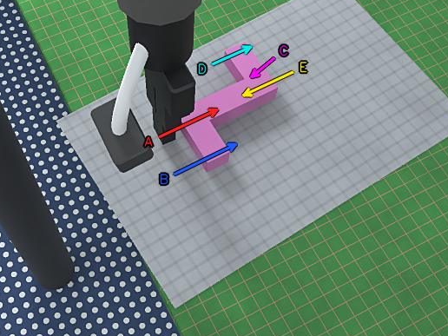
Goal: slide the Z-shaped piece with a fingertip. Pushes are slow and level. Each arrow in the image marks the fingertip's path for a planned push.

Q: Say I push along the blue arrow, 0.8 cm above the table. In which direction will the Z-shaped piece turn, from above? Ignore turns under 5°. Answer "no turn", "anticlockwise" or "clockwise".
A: anticlockwise
